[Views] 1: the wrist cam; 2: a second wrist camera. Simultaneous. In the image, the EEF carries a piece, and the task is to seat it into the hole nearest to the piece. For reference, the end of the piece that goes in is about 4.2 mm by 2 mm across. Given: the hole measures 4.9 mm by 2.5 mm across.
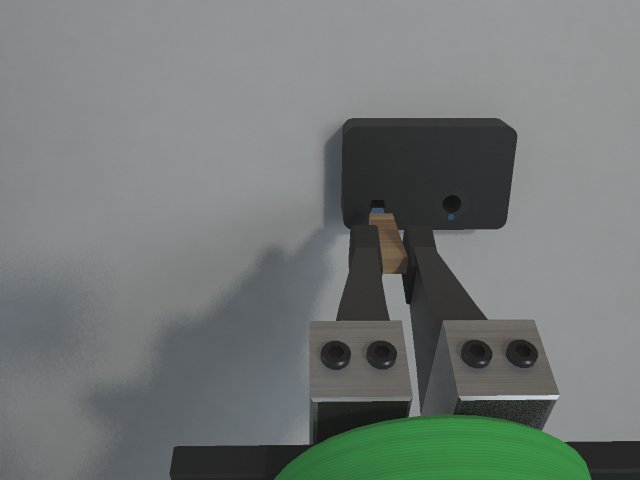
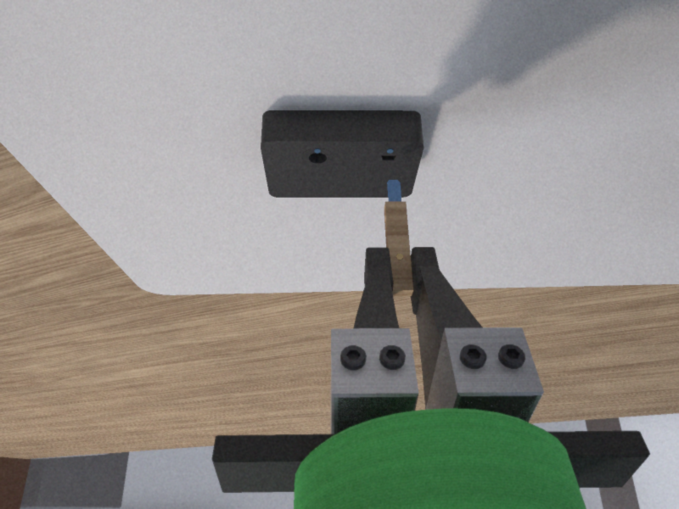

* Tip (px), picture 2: [393, 181]
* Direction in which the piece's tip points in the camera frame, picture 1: [-0.02, -0.38, 0.93]
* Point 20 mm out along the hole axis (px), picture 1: [385, 227]
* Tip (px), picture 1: [377, 210]
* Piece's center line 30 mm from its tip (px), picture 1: [389, 250]
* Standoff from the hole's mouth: 8.3 mm
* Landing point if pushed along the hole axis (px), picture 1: [374, 200]

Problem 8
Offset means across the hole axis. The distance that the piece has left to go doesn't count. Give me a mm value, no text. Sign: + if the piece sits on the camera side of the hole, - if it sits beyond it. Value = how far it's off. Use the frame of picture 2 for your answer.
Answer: -1.2

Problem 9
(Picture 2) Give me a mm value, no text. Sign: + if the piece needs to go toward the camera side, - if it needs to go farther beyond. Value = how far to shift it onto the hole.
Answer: 1.2
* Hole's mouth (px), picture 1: [377, 204]
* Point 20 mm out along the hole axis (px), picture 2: [392, 210]
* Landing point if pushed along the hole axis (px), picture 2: [391, 160]
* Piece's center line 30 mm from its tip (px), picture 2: [399, 265]
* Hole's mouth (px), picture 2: [388, 158]

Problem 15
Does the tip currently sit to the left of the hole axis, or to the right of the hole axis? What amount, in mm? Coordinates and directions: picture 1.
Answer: Left, 0.7 mm
